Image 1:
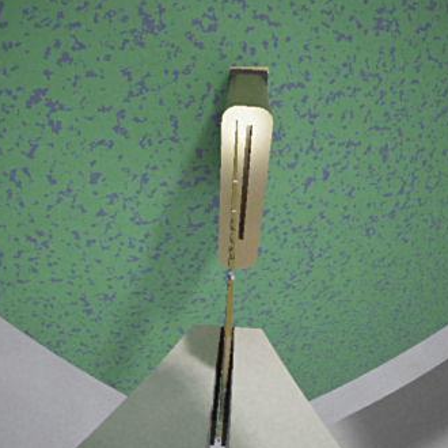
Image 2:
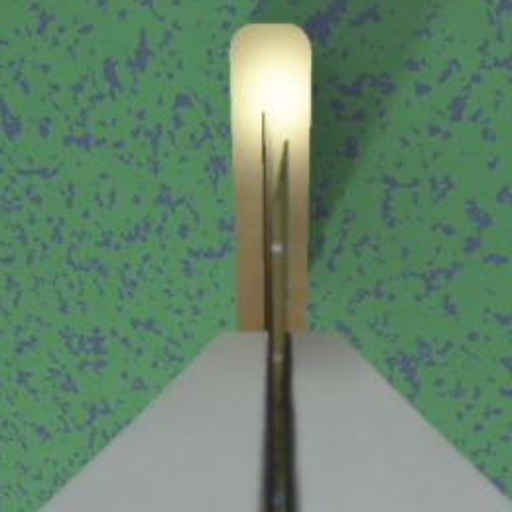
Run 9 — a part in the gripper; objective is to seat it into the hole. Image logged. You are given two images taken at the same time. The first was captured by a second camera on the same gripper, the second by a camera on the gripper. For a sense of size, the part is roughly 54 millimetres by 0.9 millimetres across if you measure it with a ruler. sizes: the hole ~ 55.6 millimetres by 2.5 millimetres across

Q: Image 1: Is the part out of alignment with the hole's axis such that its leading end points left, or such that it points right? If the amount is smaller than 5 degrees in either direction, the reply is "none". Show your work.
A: Leading end at (233, 185)
50 mm back along its center line: (229, 281)
If it were straight, that would be at (225, 282)
The difference has a component of 4.0 px right
At about 3.69 px/mm, that's 4.0 / 3.69 = 1.1 mm
Its tail end leans asin(1.1 / 50) = 1° that way, so its leading end points left
Answer: none
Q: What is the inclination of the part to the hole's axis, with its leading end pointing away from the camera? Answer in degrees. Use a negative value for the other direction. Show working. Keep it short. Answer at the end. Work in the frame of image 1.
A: If it were straight, the part would be seen about 31° from end-on
It's seen about 31° from end-on
Its tail end leans 31 - 31 = 0°
Answer: 0
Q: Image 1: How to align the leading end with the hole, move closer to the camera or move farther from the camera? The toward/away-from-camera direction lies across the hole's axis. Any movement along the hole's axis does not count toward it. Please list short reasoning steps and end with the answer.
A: Leading end at (233, 185), hole at (244, 188)
Gap along the axis ≈ 7.0 mm
Pushed straight in, it lands at (234, 176)
Its miss has a component of 10.9 px closer to the camera
Scale that way ≈ 2.12 px/mm
Offset = 10.9 / 2.12 = 5.1 mm
Answer: Farther
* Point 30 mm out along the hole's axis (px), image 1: (243, 234)
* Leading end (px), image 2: (286, 256)
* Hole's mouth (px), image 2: (268, 230)
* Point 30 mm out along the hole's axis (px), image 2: (265, 258)
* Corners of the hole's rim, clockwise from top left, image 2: (261, 111), (272, 111), (273, 333), (264, 333)
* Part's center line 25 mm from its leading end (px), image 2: (284, 286)
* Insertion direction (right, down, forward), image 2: [0.00, -0.37, 0.93]
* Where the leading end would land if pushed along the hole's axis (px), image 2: (286, 250)
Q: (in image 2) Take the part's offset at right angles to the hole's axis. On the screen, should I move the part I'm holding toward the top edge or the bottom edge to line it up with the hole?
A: top
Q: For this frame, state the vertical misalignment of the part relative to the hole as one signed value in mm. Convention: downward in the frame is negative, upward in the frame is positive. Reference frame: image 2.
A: -5.1 mm
